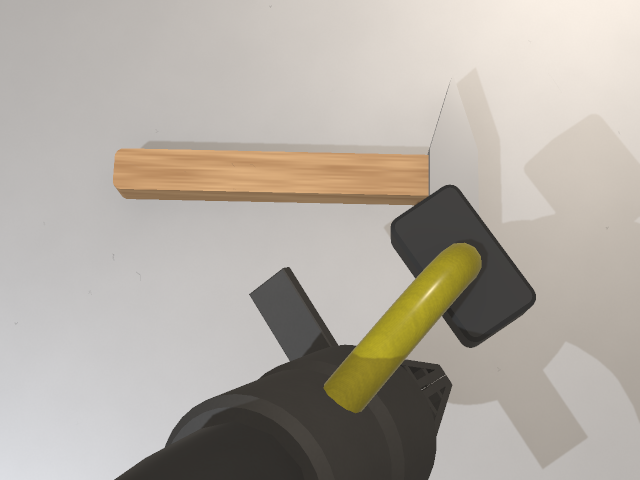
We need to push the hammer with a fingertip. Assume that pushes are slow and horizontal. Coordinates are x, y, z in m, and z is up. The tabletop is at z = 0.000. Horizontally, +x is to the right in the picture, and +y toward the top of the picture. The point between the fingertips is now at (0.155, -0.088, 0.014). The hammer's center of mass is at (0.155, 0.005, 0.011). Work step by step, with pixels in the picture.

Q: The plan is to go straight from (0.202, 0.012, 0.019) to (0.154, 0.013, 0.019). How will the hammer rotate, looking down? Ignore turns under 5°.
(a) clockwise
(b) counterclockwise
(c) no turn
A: Center of mass: (432, 184)
Path: (534, 164) to (431, 162)
Looking along the push, its line passes 0.008 m right of the center of mass.
Pushing on the right turns it counterclockwise.
Answer: b
